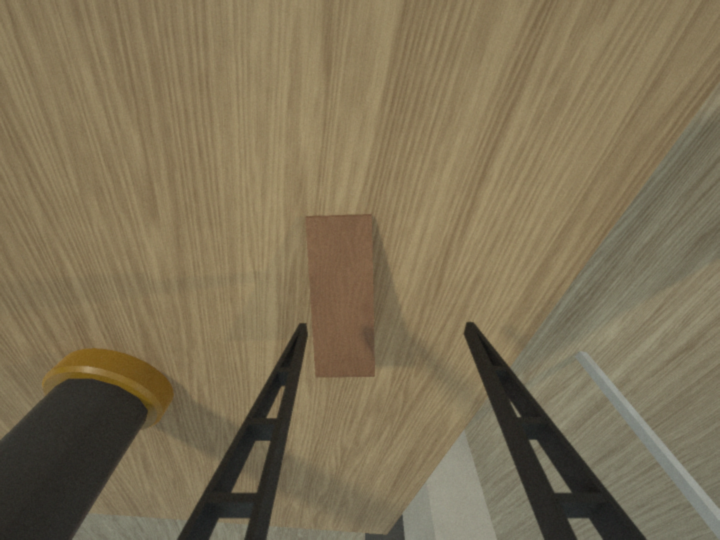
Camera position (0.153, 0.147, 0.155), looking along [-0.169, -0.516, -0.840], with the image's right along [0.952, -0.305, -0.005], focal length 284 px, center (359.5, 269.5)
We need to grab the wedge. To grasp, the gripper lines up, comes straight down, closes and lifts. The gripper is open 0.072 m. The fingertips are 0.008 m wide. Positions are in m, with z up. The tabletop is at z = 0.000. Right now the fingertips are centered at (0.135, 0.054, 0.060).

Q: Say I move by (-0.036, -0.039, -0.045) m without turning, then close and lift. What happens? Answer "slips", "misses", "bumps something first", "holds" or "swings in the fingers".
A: holds

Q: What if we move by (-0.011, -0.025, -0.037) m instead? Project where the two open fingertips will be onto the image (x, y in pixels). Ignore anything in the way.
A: (317, 318) and (433, 317)
